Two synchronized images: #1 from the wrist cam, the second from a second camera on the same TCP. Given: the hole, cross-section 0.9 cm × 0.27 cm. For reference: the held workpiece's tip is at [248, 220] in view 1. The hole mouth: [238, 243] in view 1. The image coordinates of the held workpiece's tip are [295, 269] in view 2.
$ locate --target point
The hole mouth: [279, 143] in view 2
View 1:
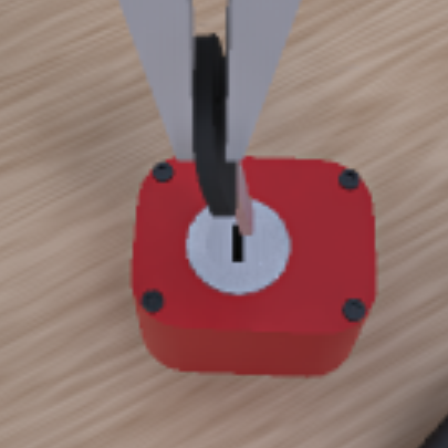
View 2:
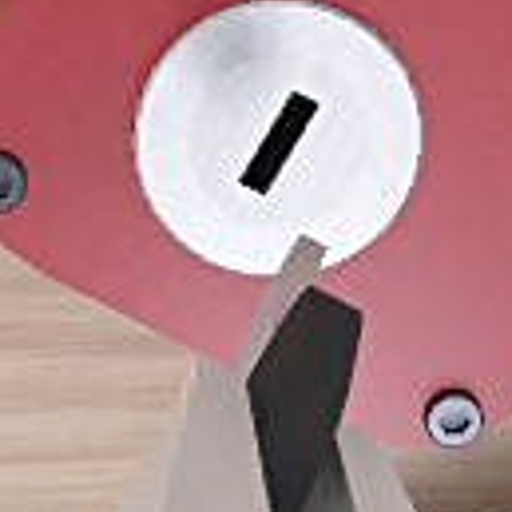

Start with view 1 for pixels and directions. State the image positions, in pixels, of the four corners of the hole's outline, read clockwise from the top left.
[233, 224], [244, 225], [243, 261], [231, 261]
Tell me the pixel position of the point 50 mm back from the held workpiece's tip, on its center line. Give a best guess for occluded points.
[208, 106]
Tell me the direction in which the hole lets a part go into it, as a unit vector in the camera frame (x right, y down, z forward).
[0.00, 0.49, 0.87]
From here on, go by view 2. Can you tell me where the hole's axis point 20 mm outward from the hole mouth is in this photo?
[298, 225]
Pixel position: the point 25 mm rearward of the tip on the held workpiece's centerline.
[253, 406]
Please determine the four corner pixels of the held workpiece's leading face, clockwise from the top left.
[289, 247], [316, 261], [300, 290], [273, 276]
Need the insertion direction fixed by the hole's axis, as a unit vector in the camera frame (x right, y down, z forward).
[-0.03, -0.36, 0.93]
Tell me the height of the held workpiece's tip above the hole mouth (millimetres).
19.1 mm
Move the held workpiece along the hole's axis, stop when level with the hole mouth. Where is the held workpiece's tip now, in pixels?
[277, 186]
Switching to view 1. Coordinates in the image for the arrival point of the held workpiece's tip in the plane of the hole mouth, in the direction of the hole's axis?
[245, 256]
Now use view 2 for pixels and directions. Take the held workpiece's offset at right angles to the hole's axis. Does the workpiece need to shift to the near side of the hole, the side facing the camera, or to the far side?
near
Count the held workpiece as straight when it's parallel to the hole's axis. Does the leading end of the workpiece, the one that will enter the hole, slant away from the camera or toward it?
away
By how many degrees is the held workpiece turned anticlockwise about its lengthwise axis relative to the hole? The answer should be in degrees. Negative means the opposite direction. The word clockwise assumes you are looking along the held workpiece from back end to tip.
3
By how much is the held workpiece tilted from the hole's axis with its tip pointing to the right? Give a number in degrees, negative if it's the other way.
10
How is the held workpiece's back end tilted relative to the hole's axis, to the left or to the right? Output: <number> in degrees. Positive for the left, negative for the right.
10
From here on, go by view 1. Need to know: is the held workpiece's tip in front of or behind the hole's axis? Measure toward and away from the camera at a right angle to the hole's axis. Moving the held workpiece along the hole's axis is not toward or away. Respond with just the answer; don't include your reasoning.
in front
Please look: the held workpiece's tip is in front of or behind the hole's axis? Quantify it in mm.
in front, 3.1 mm
